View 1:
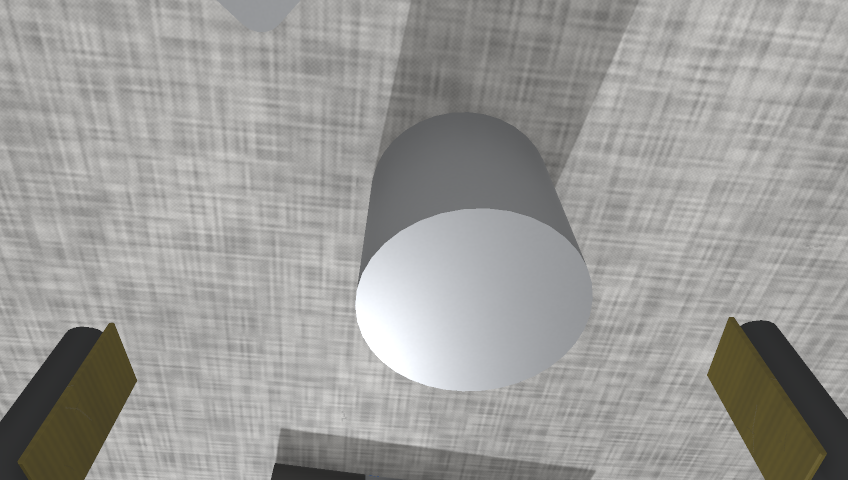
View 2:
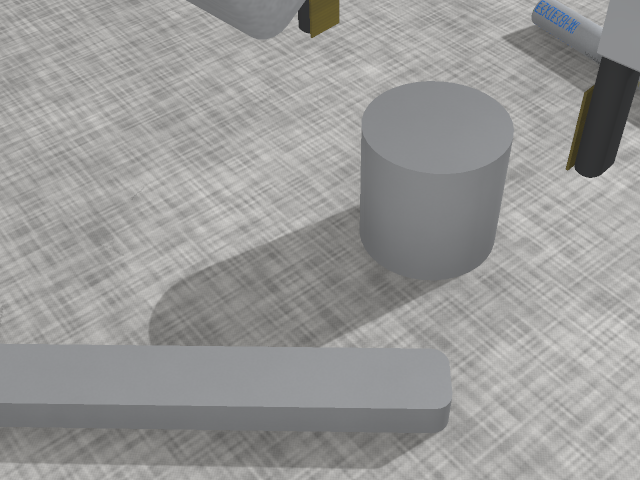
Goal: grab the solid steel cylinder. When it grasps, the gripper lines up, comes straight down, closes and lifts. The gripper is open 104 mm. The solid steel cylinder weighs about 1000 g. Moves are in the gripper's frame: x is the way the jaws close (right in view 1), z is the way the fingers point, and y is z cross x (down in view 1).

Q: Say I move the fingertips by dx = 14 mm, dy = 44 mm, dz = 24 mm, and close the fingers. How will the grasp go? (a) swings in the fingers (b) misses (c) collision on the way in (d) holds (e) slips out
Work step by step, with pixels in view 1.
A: Open fingertips: [272, 411] and [683, 407]
Their height above the table: 61 mm
Way in: clear.
Between the pads: nothing. They close 7 mm short of it.
Answer: b

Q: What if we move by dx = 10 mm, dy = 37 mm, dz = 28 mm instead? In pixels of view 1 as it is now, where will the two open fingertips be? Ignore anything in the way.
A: [255, 379] and [668, 375]

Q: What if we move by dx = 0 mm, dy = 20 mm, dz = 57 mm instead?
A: [234, 257] and [608, 254]
